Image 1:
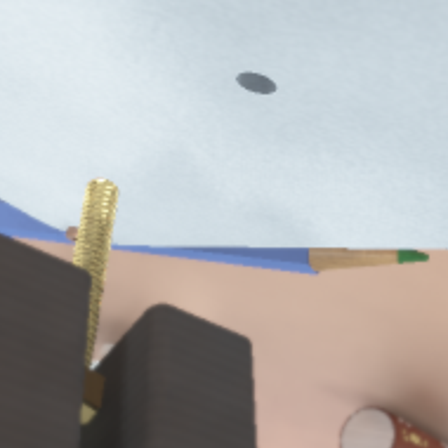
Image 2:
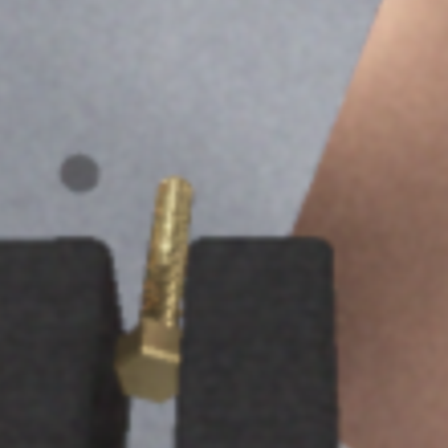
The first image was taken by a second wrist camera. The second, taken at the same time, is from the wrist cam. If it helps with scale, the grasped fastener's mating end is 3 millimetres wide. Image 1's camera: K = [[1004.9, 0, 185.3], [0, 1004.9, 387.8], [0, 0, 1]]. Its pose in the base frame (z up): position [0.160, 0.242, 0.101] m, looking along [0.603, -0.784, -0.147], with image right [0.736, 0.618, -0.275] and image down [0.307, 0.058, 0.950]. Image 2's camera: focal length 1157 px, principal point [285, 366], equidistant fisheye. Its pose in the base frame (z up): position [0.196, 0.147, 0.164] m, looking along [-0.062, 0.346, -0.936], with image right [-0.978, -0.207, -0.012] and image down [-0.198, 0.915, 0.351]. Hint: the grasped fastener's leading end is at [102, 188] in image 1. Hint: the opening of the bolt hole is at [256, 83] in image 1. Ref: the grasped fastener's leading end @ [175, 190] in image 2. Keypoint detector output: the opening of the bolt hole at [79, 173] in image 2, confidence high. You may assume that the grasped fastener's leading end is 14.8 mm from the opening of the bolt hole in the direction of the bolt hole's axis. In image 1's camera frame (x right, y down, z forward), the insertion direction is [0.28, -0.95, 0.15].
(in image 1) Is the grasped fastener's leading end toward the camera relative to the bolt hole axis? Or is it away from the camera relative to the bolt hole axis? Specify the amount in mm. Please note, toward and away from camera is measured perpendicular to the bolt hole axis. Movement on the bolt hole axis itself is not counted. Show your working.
Image 1: tip at [102, 188], bolt hole at [256, 83]
Image 2: tip at [175, 190], bolt hole at [79, 173]
Let g be the gap along the axis, d the offset away from image 1's camera, and s the offset to the right in image 1
s ≈ -10.4 mm
In image 1 it looks 12.0 mm out along the axis: 0.9 g + 0.43 d + 0.03 s = 12.0
In image 2 it looks 6.5 mm across the axis (right is positive): -0.92 d - 0.4 s = 6.5
Solving: g = 14.9 mm, d = -2.5 mm
Final answer: toward, 2.5 mm
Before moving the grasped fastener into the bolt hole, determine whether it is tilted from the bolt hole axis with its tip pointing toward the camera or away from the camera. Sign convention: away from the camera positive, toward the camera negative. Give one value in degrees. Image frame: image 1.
21
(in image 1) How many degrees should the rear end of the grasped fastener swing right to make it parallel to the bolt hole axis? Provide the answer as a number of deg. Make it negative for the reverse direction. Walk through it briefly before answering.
Tip at [102, 188]
10 mm back along its center line: [86, 283]
If it were straight, that would be at [69, 296]
The difference has a component of 15.4 px right
At about 12.03 px/mm, that's 15.4 / 12.03 = 1.3 mm
Its rear end leans asin(1.3 / 10) = 7° that way, so its tip points left
Final answer: -7
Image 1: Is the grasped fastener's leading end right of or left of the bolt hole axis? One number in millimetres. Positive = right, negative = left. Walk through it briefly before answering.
Tip at [102, 188], bolt hole at [256, 83]
Gap along the axis ≈ 14.8 mm
Pushed straight in, it lands at [150, 35]
Its miss has a component of 115.3 px left
Scale that way ≈ 11.07 px/mm
Offset = 115.3 / 11.07 = 10.4 mm
Final answer: -10.4
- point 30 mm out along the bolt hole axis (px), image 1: [166, 392]
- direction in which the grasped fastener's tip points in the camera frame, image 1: [0.09, -0.87, 0.48]
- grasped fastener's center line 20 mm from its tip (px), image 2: [153, 359]
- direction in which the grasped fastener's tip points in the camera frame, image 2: [0.00, -0.68, 0.73]
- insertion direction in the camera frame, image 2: [0.01, -0.35, 0.94]
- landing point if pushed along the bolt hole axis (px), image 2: [192, 157]
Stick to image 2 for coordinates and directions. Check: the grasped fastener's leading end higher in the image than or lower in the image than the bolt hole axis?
higher
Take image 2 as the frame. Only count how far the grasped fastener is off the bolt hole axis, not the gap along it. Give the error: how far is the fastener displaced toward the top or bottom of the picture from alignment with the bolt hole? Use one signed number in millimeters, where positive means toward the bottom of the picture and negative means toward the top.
-1.4 mm
